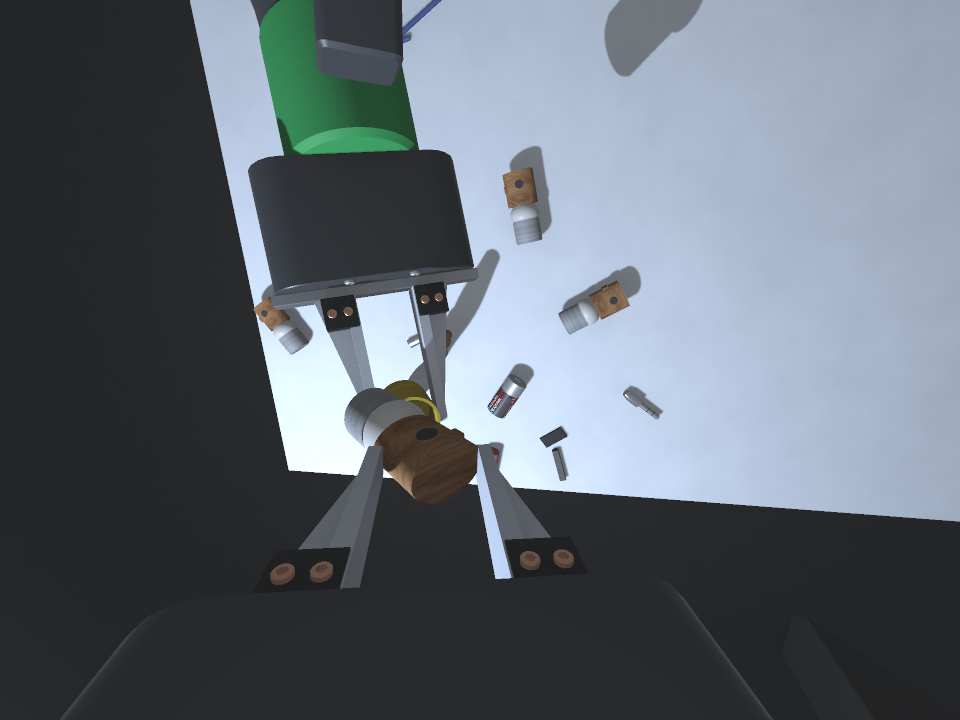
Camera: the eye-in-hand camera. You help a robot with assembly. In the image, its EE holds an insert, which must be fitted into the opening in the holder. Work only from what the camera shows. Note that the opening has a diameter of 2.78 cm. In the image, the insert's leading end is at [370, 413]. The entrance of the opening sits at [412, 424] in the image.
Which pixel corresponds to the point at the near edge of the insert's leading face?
[362, 391]
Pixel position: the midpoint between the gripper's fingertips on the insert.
[430, 455]
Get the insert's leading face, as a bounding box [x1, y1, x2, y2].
[344, 388, 394, 438]
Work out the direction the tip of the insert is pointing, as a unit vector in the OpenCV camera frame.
[-0.62, -0.20, 0.76]
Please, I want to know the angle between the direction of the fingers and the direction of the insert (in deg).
31
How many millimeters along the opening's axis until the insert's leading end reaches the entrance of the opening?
7.0 mm
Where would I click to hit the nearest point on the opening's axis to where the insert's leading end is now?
[415, 429]
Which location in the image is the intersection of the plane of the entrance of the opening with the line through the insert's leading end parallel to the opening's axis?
[369, 408]
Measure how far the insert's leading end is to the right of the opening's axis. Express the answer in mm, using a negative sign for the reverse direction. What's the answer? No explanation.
-18.1
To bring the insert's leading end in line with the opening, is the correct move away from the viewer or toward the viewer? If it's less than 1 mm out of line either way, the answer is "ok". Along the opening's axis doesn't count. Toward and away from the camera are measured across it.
Away
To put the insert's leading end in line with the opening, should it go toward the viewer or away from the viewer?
Away
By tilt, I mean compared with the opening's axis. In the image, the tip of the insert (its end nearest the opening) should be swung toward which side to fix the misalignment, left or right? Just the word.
right
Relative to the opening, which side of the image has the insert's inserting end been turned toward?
Left
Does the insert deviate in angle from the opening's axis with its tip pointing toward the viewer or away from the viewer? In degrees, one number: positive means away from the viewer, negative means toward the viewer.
-5
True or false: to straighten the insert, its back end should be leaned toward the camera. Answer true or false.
true
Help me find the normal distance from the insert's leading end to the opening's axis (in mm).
25.0
